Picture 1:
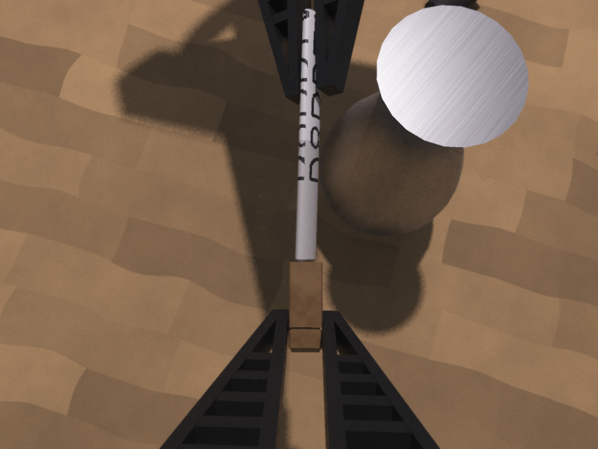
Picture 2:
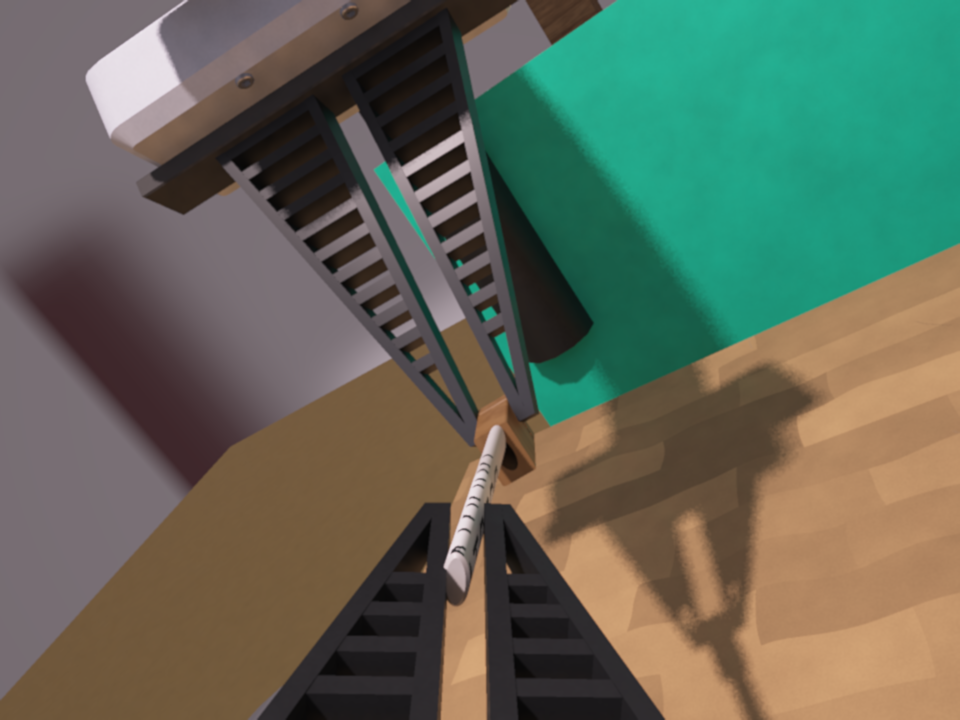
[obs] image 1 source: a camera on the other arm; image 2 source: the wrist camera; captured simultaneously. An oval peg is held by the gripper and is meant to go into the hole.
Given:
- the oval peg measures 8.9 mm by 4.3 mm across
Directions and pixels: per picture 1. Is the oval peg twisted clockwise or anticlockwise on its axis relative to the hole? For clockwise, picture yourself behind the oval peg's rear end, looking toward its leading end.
Clockwise

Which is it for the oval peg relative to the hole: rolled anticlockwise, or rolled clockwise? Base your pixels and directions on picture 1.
Clockwise

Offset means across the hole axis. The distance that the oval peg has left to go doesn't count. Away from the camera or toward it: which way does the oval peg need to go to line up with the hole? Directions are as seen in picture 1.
away

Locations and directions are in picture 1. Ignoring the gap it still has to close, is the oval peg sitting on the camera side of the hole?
Yes

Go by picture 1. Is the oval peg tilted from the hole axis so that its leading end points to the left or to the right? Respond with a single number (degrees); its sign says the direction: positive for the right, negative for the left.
-1

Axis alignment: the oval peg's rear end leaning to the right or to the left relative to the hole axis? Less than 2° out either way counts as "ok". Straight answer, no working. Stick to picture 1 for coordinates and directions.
ok

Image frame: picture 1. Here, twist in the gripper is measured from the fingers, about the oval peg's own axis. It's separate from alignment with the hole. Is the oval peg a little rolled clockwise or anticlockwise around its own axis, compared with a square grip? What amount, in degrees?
0°

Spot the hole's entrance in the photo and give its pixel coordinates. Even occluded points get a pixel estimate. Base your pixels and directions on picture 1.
[305, 262]

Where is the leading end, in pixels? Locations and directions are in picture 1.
[305, 261]

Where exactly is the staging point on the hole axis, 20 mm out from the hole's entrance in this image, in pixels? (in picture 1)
[305, 195]

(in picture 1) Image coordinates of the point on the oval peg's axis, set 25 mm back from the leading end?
[308, 174]

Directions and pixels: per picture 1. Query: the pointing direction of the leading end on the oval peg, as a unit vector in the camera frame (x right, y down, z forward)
[-0.03, 1.00, -0.02]

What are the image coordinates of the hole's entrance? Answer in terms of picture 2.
[505, 454]

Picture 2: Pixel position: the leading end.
[496, 442]

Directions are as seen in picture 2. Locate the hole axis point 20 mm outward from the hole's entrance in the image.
[503, 487]

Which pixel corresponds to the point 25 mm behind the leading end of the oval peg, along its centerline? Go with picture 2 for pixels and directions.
[486, 477]

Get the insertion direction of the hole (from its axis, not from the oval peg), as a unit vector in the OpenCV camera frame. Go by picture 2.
[0.05, -0.24, 0.97]

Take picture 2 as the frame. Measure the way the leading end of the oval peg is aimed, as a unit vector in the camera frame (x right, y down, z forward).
[0.11, -0.19, 0.98]

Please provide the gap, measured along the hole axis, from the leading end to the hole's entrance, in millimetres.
0.4

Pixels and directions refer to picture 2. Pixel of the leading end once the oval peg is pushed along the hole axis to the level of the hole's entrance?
[496, 442]

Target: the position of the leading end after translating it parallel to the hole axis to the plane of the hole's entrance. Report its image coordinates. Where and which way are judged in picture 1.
[305, 262]

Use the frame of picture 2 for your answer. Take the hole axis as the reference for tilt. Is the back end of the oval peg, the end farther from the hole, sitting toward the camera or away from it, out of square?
Toward the camera
